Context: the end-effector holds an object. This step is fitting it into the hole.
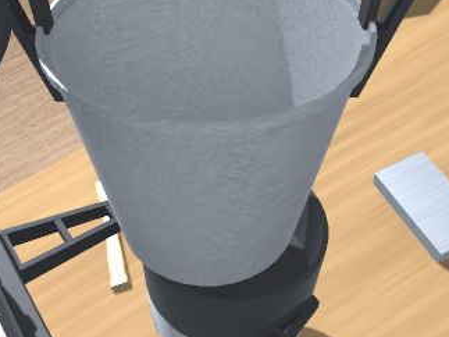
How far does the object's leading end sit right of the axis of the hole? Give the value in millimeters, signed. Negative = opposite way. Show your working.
Leading end at [207, 210], hole at [232, 220]
Gap along the axis ≈ 5.0 mm
Pushed straight in, it lands at [207, 220]
Its miss has a component of 24.4 px left
Scale that way ≈ 3.23 px/mm
Offset = 24.4 / 3.23 = 7.6 mm
Final answer: -7.6

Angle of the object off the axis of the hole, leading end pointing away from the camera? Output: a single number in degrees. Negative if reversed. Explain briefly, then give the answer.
If it were straight, the object would be seen about 40° from end-on
It's seen about 40° from end-on
Its rear end leans 40 - 40 = 0°
Final answer: 0

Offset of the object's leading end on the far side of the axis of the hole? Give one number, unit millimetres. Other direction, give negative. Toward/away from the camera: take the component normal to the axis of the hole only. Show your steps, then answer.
Leading end at [207, 210], hole at [232, 220]
Gap along the axis ≈ 5.0 mm
Pushed straight in, it lands at [207, 220]
Its miss has a component of 1.5 px closer to the camera
Scale that way ≈ 2.53 px/mm
Offset = 1.5 / 2.53 = 0.6 mm
Final answer: -0.6

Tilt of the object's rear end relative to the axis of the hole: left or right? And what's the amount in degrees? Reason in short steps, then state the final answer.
Leading end at [207, 210]
50 mm back along its center line: [206, 68]
If it were straight, that would be at [208, 68]
The difference has a component of 2.0 px left
At about 4.41 px/mm, that's 2.0 / 4.41 = 0.5 mm
Its rear end leans asin(0.5 / 50) = 1° that way, so its leading end points right
Final answer: 1° left

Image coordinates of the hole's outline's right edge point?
[321, 223]

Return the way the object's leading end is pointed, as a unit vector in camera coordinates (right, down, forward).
[0.01, 0.69, 0.73]

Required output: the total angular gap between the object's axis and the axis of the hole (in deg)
1
